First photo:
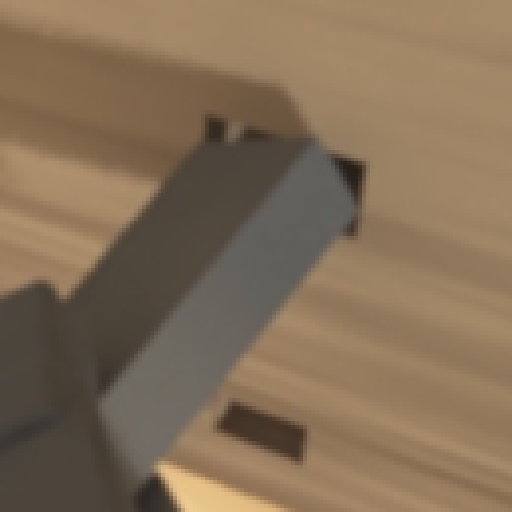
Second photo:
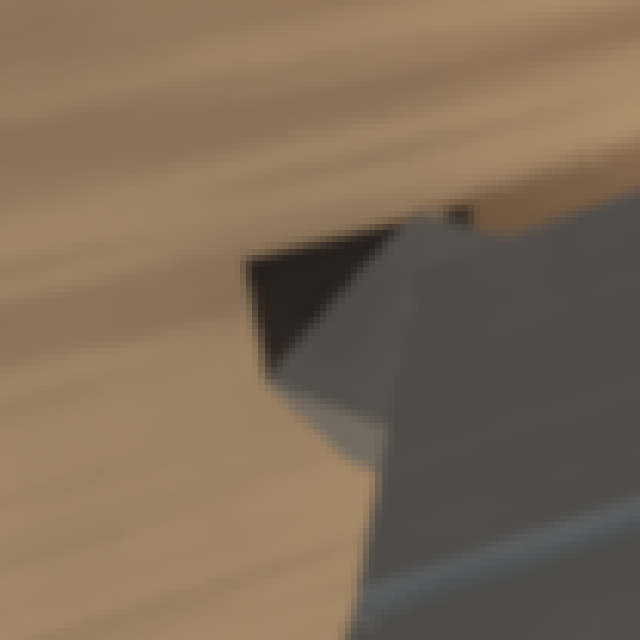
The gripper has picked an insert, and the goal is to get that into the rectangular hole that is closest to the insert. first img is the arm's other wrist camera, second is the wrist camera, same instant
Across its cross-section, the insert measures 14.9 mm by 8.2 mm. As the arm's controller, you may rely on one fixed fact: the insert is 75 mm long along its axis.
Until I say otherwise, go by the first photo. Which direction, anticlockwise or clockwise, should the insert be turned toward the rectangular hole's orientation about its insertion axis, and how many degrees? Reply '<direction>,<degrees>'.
clockwise,31
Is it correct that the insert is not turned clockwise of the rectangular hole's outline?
Yes
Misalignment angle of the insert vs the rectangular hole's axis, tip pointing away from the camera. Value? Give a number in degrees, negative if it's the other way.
-12
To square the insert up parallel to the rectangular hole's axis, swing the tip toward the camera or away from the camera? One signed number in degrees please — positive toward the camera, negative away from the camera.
-12
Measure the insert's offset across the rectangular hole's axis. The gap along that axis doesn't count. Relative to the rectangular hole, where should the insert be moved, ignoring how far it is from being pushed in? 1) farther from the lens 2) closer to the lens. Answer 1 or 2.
1
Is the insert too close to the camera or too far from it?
Too close
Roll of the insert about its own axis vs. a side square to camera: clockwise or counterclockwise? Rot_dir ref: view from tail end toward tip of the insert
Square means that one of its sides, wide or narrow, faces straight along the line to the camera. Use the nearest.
clockwise
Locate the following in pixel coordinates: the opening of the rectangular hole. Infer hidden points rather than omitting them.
(280,177)
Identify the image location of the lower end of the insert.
(279,171)
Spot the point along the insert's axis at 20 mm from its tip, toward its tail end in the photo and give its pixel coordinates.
(149,330)
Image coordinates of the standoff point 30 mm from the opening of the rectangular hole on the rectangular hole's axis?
(125,398)
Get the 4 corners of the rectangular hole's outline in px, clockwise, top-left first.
(204,113), (367,163), (356,240), (201,190)
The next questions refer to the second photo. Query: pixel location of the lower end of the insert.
(376,335)
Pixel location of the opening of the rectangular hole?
(369,292)
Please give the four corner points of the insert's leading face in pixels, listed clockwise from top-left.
(409,222), (477,295), (343,449), (270,378)
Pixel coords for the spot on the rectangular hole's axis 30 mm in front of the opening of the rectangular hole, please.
(558,469)
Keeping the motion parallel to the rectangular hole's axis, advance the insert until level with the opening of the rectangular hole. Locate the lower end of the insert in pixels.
(366,325)
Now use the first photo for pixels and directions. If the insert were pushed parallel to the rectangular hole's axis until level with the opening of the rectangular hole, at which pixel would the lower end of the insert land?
(288,159)
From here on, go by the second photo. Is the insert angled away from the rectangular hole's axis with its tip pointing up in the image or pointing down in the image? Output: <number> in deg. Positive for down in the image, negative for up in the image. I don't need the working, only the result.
10
